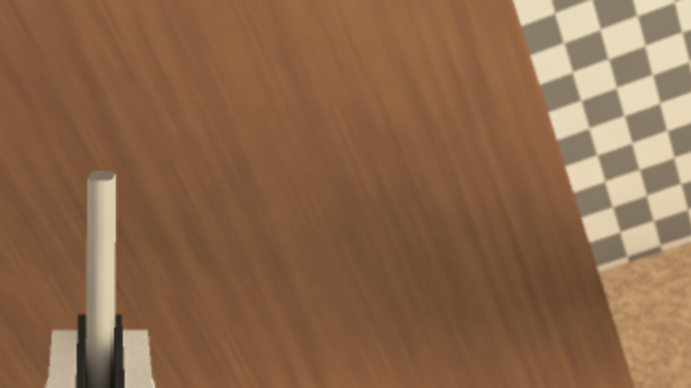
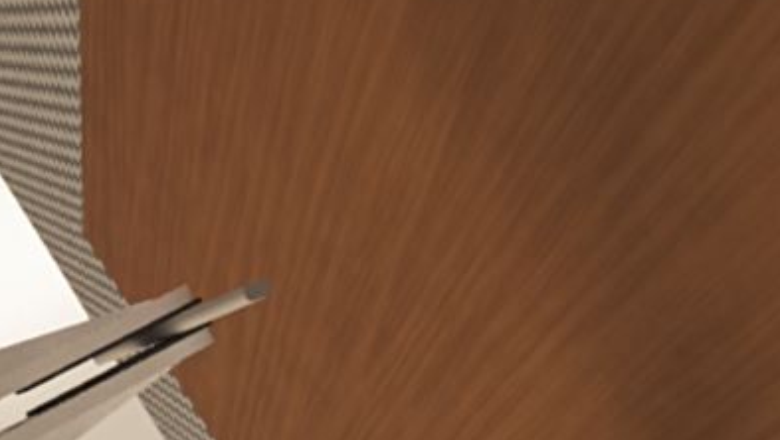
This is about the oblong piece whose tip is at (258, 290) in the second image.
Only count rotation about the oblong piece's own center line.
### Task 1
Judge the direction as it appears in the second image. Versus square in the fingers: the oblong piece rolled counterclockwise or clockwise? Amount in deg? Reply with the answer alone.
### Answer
clockwise, 7°

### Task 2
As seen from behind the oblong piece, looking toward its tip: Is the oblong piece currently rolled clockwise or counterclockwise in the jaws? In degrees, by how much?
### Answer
counterclockwise, 7°

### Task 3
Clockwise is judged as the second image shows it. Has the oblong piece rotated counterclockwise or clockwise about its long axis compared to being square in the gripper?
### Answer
clockwise
